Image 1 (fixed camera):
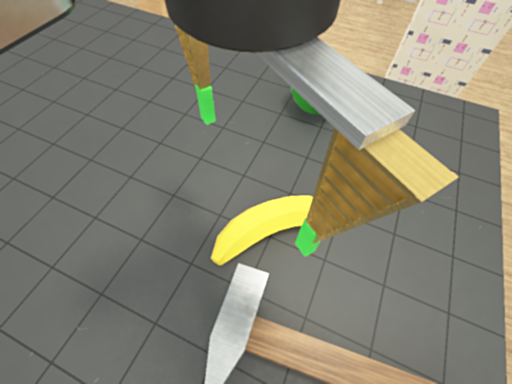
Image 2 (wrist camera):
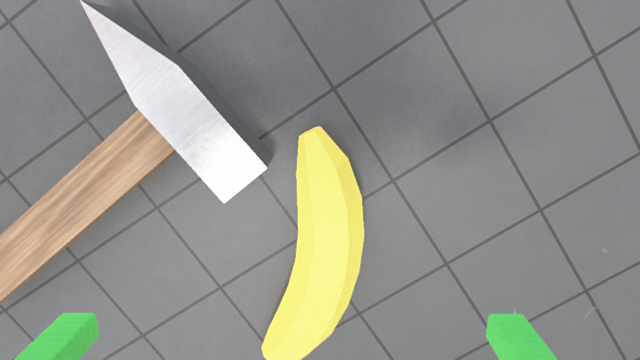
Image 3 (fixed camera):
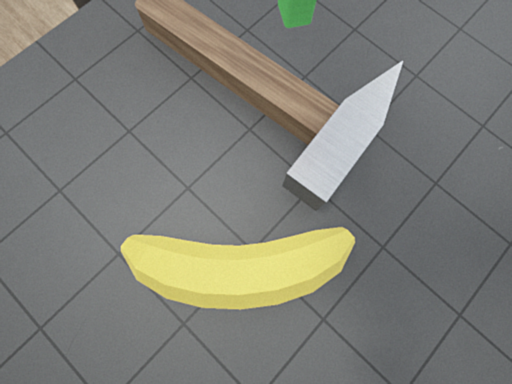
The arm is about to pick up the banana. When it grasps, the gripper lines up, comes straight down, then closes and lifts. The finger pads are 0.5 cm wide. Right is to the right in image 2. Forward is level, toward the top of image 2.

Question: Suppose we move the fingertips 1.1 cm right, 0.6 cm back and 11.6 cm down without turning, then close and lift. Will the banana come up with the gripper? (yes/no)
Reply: yes

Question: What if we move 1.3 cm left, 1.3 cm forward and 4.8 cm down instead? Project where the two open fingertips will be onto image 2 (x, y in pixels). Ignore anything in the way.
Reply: [123, 218] and [407, 218]

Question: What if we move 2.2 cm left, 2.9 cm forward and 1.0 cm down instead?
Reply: [26, 211] and [403, 210]

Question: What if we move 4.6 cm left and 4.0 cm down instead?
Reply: [27, 260] and [318, 260]
